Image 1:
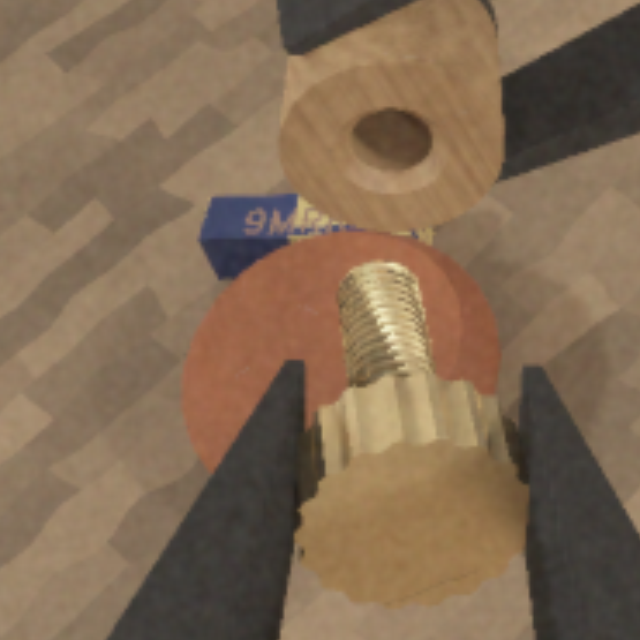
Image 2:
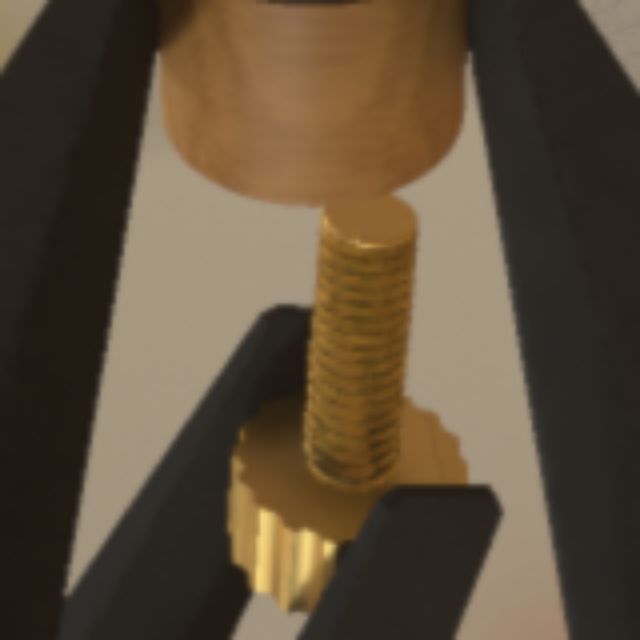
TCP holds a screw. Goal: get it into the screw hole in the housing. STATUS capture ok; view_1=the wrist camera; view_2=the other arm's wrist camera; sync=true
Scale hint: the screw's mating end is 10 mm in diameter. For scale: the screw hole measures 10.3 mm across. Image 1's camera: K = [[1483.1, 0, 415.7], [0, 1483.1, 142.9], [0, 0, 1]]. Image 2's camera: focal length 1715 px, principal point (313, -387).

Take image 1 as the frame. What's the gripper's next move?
Tilt the screw's rear end 7° left and 8° farther from the camera, pivoting on its leading end. Move the screw 1 mm right and 7 mm closer to the camera. Then slide it straight in.

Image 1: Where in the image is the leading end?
(377, 291)

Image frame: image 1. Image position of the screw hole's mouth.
(391, 151)

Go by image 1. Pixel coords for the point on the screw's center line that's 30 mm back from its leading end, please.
(408, 477)

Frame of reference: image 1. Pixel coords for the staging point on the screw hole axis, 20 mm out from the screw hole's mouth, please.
(387, 268)

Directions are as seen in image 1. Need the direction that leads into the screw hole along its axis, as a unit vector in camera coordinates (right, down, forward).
[0.01, -0.66, 0.75]

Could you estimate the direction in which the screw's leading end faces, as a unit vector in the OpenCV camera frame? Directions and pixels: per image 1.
[-0.13, -0.55, 0.83]

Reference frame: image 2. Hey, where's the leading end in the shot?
(370, 214)

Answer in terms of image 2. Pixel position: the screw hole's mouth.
(313, 101)

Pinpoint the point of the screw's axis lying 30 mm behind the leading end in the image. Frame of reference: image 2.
(349, 479)

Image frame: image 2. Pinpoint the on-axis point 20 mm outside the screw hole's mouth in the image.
(312, 269)

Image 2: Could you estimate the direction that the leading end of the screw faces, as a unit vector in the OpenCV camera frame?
[0.06, -0.98, -0.21]

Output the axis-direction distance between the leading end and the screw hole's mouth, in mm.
17 mm

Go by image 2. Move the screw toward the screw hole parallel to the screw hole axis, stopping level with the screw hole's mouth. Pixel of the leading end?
(372, 71)

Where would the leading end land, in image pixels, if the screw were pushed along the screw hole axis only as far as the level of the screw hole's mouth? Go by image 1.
(381, 192)

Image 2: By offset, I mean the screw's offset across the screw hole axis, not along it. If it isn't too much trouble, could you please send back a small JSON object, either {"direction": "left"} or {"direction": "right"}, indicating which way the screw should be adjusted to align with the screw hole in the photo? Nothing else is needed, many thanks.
{"direction": "left"}

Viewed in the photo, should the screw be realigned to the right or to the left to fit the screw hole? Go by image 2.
Left
